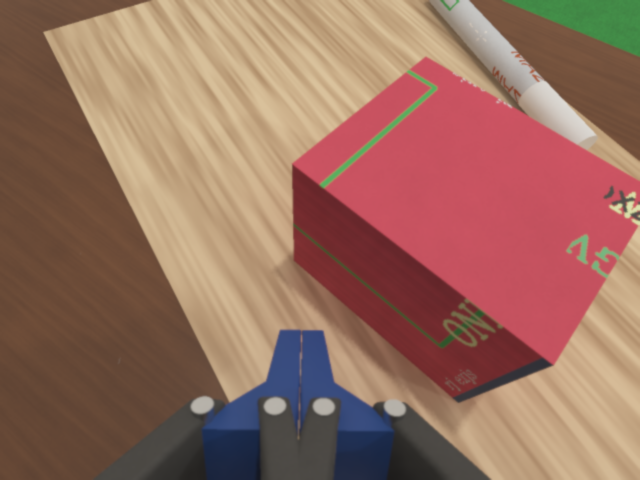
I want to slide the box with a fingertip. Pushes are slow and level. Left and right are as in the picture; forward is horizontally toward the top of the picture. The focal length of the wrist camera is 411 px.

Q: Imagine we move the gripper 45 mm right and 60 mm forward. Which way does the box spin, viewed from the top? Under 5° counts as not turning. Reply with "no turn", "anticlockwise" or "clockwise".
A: clockwise
